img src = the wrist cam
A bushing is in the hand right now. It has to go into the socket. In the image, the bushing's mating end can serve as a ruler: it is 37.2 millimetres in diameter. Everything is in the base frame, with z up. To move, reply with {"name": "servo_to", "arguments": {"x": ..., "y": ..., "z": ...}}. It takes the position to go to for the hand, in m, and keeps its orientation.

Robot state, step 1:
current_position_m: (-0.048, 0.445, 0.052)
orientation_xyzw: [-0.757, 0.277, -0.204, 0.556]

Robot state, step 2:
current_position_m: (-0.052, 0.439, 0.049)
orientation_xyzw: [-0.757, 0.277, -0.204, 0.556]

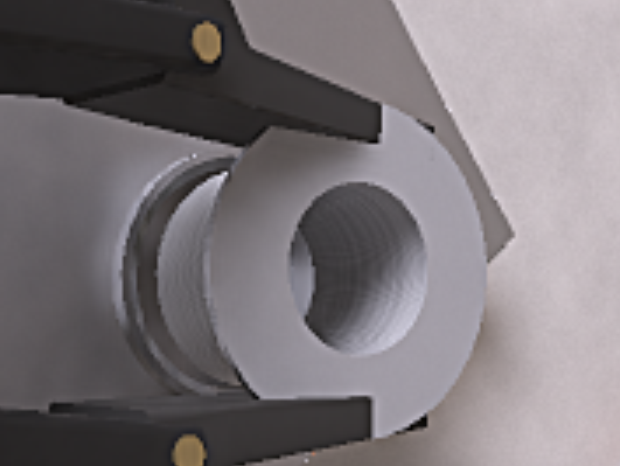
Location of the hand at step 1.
(-0.048, 0.445, 0.052)
